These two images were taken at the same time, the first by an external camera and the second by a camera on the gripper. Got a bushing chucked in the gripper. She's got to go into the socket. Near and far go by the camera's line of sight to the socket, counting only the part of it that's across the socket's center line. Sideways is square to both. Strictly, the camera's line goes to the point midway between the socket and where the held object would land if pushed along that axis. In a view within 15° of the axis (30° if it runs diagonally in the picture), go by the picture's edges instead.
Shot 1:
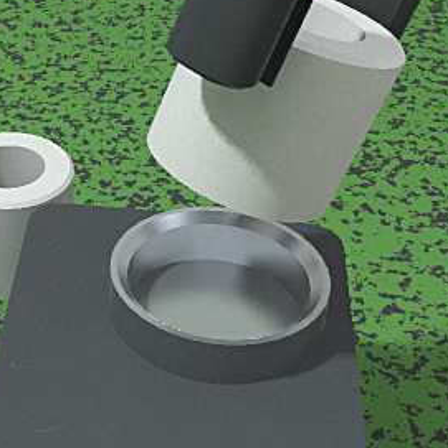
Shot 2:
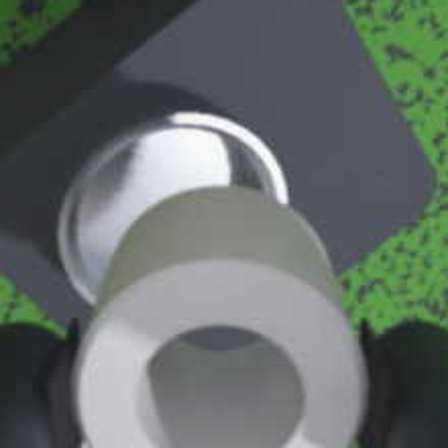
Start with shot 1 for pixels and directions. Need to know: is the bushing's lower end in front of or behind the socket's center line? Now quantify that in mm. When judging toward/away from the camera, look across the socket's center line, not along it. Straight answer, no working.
in front, 0.5 mm
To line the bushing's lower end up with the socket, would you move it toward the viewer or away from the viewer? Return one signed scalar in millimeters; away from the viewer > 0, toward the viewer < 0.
+0.5
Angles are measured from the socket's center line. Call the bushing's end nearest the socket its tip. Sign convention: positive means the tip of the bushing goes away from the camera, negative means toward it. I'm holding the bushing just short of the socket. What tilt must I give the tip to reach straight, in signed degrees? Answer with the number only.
10.7
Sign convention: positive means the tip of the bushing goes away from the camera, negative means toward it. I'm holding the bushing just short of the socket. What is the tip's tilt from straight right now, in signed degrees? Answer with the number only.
-10.7
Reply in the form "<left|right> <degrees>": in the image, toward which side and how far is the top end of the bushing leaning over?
right 17.3
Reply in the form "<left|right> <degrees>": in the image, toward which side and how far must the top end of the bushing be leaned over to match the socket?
left 17.3
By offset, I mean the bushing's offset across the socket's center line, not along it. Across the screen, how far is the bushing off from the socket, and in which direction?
1.3 mm to the right
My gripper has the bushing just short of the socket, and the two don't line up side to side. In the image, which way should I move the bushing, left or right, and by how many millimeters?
Left, 1.3 mm
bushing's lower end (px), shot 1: (236, 168)
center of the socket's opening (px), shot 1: (217, 270)
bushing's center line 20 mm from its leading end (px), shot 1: (283, 70)
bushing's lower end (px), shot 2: (219, 293)
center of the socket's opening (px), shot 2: (177, 227)
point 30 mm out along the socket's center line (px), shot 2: (234, 321)
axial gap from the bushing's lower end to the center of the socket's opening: 24.4 mm
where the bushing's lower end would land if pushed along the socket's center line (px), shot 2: (175, 220)
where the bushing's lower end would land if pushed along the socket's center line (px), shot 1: (225, 272)
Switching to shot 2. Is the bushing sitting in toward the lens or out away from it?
in
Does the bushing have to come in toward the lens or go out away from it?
out
